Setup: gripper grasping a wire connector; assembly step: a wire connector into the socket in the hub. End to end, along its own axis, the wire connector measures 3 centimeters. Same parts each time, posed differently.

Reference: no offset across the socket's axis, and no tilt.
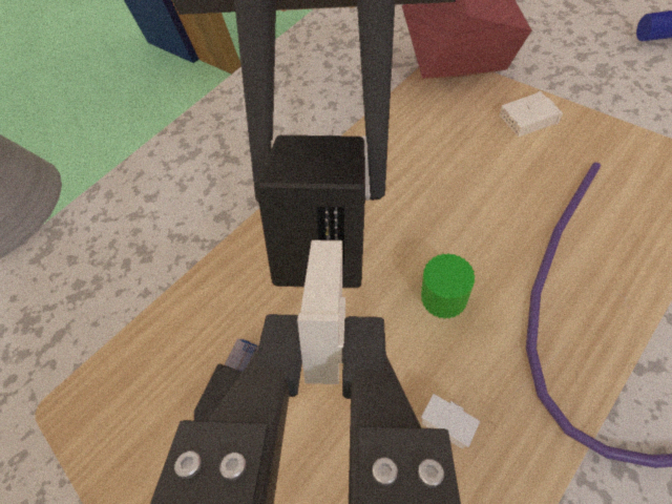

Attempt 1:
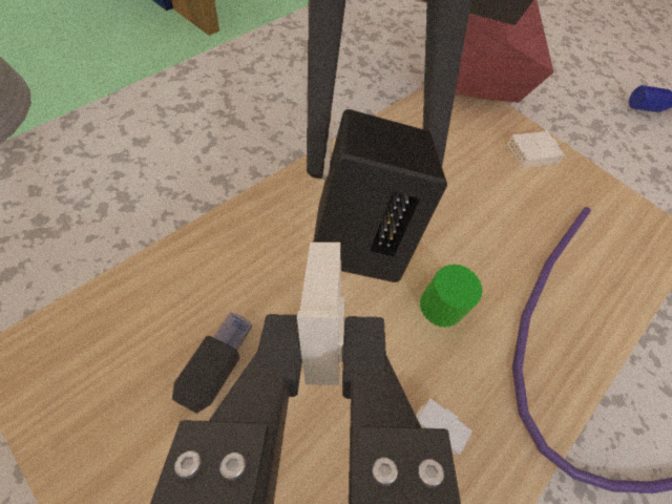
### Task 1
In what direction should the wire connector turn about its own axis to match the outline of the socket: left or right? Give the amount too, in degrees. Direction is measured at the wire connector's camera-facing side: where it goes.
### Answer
15° right
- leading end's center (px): (326, 273)
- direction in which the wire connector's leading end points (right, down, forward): [0.02, -0.60, 0.80]

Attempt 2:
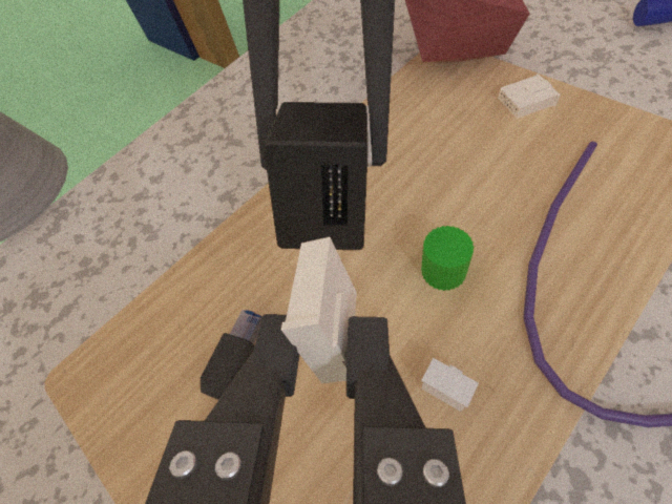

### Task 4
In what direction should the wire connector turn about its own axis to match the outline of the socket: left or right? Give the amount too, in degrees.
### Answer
19° right
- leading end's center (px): (330, 268)
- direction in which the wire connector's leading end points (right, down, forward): [0.06, -0.69, 0.72]

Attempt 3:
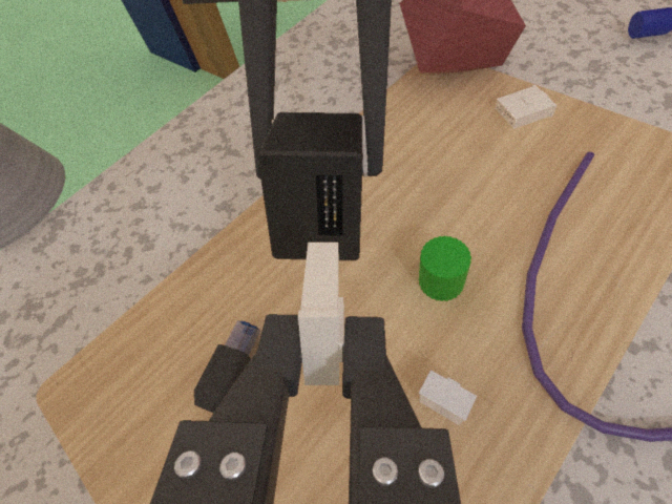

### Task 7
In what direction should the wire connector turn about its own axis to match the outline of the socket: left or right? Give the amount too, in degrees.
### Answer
0°
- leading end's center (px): (324, 274)
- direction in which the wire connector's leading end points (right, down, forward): [-0.01, -0.60, 0.80]

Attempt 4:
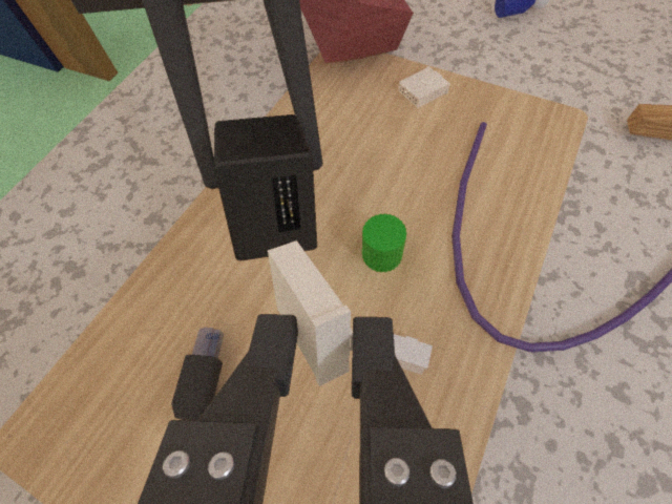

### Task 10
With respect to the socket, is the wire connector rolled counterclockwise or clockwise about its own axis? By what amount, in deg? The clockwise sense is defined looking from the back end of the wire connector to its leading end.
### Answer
0°
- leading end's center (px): (285, 275)
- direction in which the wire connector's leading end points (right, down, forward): [-0.49, -0.58, 0.65]

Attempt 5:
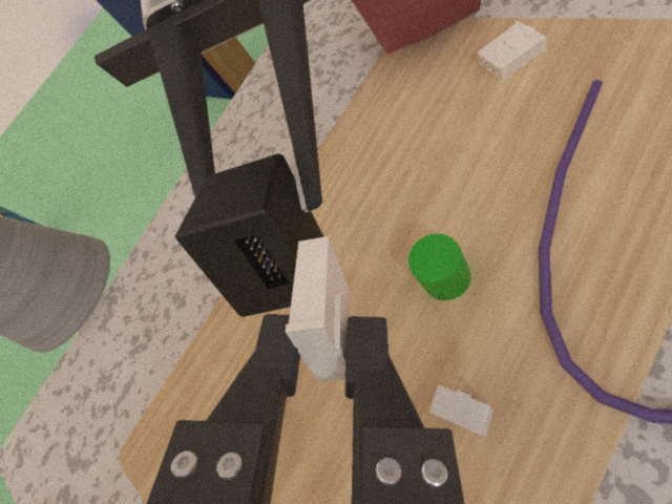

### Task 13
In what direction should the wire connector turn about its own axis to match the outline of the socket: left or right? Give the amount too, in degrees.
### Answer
5° left
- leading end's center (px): (325, 266)
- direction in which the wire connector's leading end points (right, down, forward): [0.00, -0.72, 0.70]

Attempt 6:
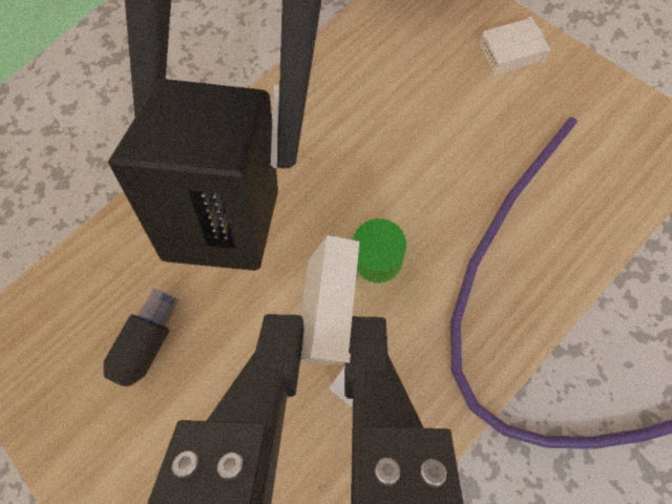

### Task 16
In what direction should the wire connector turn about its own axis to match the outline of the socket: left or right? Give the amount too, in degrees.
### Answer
14° left
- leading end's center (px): (331, 251)
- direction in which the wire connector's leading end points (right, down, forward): [0.10, -0.94, 0.33]

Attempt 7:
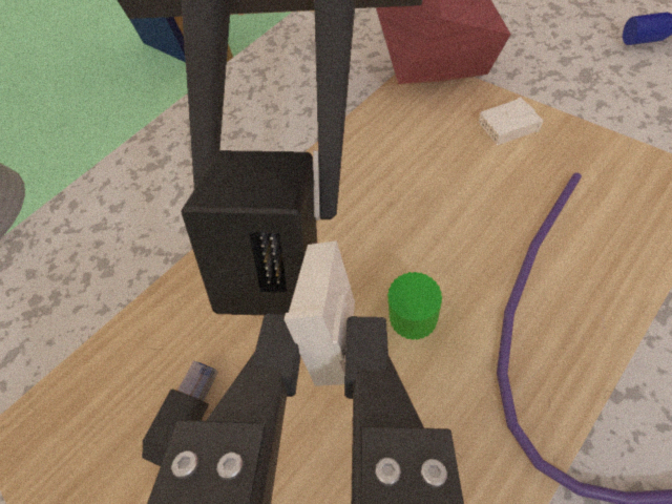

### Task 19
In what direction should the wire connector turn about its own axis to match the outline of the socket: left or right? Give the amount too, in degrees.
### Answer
14° right
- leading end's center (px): (332, 274)
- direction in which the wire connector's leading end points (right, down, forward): [0.09, -0.60, 0.79]
